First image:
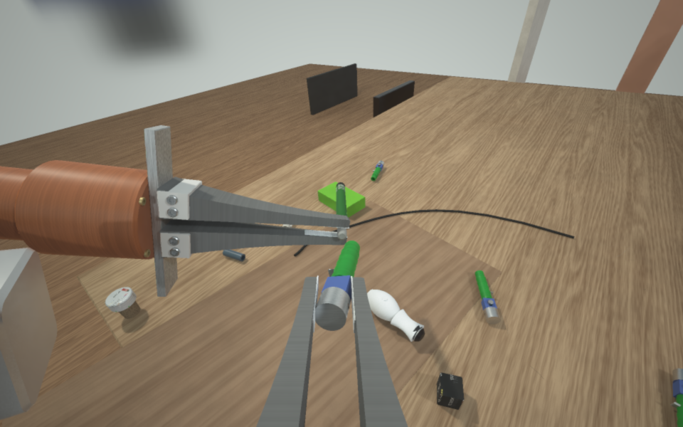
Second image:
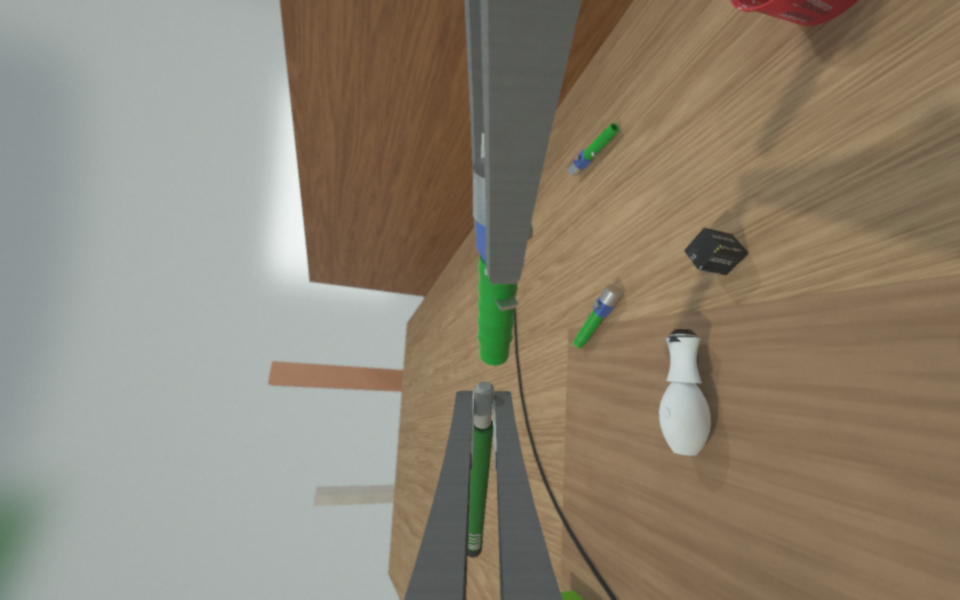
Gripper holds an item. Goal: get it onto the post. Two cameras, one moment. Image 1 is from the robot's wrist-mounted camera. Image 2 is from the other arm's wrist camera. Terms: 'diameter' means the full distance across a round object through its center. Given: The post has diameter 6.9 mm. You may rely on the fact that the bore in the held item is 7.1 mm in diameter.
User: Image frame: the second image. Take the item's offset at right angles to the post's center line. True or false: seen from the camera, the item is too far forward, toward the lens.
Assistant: False

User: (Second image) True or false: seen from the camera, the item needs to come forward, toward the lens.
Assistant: True

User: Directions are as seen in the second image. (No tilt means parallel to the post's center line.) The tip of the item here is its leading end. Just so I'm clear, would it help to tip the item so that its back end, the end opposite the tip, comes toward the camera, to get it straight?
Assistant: No

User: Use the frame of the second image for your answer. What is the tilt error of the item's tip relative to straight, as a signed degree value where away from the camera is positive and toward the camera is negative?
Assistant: +11.7°

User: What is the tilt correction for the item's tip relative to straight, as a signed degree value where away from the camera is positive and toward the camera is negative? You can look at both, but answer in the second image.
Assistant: -11.7°

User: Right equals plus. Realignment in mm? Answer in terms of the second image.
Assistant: -2.4 mm

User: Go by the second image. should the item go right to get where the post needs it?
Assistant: no
